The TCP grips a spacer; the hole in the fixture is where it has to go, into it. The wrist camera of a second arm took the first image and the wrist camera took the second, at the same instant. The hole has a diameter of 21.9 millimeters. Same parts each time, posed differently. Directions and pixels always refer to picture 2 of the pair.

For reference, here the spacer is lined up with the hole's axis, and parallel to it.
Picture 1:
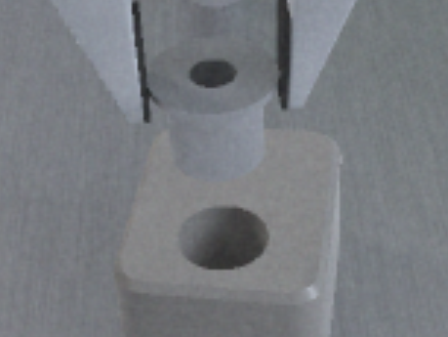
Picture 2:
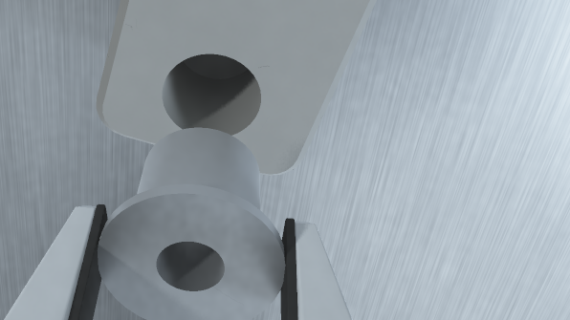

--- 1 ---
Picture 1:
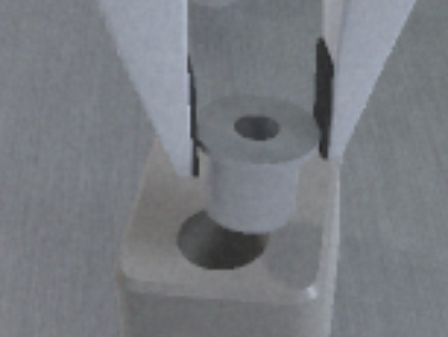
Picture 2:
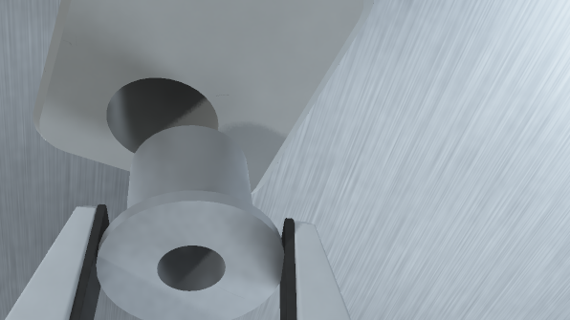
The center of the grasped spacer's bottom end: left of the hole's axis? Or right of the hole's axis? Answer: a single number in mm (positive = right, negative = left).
6.6
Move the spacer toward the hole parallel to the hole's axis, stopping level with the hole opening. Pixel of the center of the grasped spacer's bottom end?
(195, 131)
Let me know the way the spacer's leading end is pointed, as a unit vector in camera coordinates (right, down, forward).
[-0.04, -0.52, 0.86]
